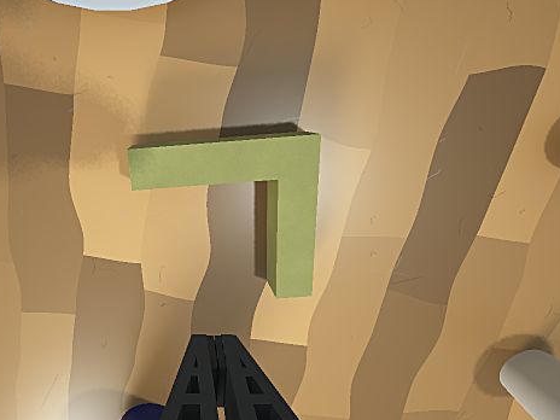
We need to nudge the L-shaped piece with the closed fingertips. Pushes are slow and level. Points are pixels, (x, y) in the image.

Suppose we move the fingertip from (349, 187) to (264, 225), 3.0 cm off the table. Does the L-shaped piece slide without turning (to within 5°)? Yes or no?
No

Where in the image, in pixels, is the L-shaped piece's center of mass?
(250, 191)

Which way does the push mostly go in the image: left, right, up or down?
left
